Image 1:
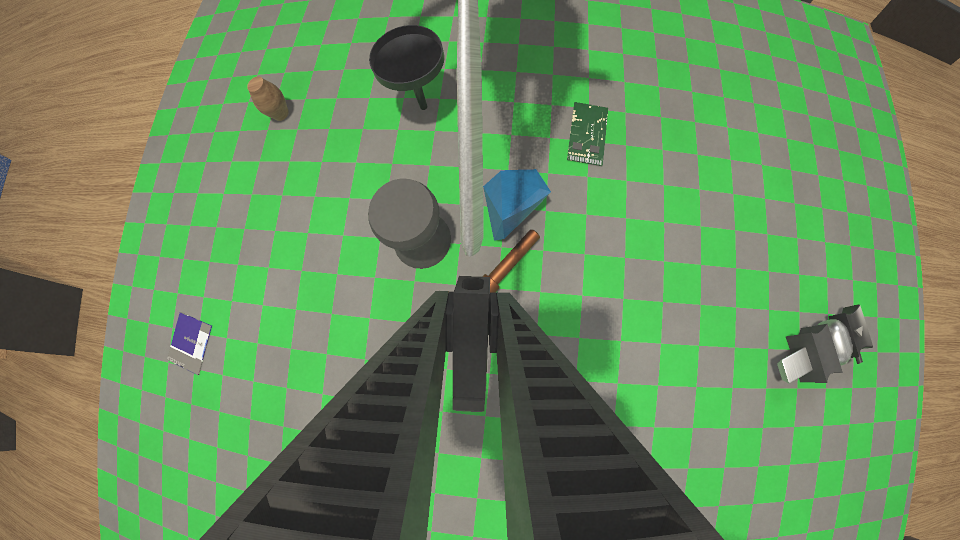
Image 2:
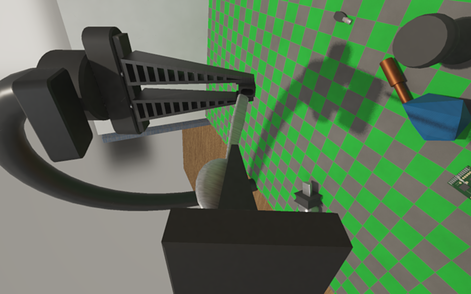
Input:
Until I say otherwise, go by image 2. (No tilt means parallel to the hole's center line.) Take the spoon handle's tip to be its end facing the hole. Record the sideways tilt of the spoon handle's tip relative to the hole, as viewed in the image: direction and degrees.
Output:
Right, 6°
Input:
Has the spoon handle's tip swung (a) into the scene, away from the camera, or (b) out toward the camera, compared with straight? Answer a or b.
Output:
a
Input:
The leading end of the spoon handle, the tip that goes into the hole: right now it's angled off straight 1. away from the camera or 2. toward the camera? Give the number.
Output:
1
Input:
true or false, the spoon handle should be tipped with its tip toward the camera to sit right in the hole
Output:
true
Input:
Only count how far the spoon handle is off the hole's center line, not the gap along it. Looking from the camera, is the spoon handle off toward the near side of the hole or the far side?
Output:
Near side
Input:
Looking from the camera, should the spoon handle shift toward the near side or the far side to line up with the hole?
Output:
Far side
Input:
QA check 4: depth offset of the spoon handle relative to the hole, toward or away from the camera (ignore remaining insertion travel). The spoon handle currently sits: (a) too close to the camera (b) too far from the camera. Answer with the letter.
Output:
a
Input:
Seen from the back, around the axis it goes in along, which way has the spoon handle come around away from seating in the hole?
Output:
Clockwise
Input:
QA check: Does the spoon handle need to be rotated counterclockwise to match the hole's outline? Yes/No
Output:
Yes
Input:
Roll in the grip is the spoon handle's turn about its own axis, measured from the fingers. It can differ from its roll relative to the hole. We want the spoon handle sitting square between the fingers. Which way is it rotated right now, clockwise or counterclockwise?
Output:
Right now it's rotated clockwise, by 21°.
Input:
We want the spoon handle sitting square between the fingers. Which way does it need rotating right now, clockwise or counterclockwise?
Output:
It needs rotating counterclockwise, by 21°.
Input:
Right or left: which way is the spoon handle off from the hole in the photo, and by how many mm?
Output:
Left, 3.9 mm
